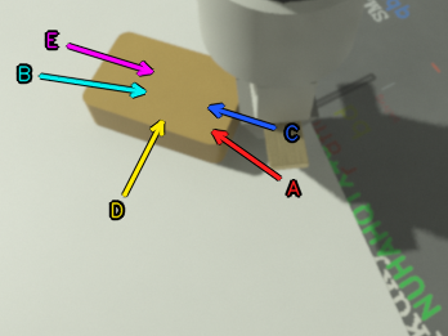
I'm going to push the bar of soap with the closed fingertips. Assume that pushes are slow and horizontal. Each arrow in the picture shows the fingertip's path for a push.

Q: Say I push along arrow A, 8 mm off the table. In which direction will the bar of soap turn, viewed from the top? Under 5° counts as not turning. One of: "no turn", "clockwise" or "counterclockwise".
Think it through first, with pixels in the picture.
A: The push goes from (279, 178) to (214, 132).
In the picture, it goes mostly left.
The center of mass is at (170, 96). Projected to the push's height, it's at (171, 100).
The push's line passes through the center of mass.
Pushing left, through the center of mass, slides it with almost no turn.
Answer: no turn
